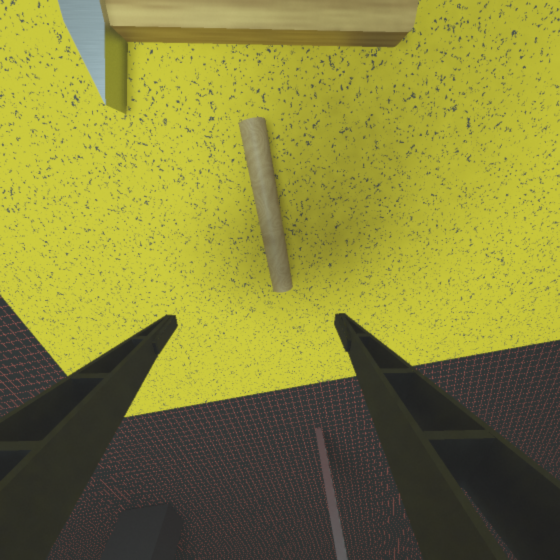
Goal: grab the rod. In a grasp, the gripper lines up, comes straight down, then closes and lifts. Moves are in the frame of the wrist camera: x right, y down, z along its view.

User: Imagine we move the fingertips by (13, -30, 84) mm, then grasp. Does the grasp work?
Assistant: Yes.

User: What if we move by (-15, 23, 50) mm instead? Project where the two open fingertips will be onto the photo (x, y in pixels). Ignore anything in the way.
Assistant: (187, 337) and (301, 335)
